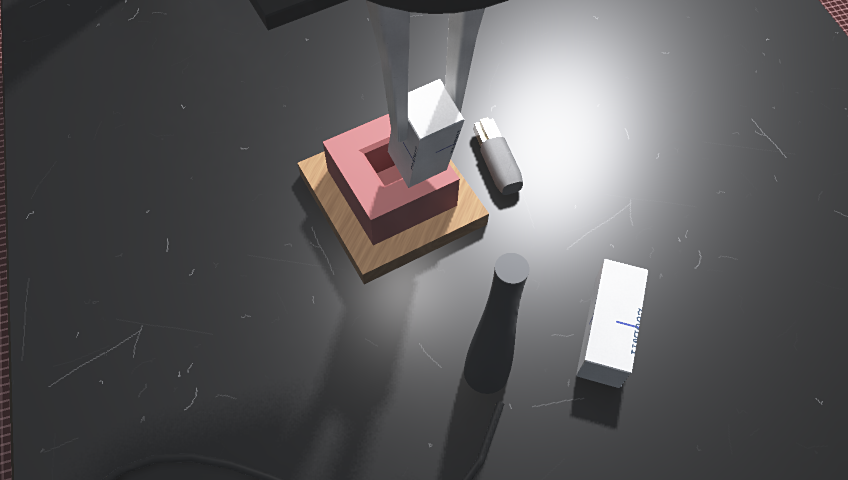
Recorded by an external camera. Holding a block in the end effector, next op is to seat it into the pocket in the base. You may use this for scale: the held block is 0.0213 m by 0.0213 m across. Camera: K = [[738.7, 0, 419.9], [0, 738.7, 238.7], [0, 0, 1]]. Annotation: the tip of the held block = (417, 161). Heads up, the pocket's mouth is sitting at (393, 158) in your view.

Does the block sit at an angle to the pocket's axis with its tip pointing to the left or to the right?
left
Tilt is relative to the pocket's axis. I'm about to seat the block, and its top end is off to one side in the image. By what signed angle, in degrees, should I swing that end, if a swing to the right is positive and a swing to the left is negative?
-5°
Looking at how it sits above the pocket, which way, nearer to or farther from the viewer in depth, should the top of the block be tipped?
Away from the viewer
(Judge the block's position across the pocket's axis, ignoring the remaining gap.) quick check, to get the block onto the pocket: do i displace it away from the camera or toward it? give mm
away from the camera, 9.6 mm
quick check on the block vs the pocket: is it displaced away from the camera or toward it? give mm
toward the camera, 9.6 mm
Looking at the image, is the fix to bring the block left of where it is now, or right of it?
The fix is to bring it left.
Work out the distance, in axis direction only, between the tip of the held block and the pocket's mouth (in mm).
10.8 mm
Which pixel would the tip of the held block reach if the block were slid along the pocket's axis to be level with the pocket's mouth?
(417, 173)
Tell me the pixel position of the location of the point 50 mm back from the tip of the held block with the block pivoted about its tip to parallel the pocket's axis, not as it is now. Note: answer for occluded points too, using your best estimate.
(417, 91)
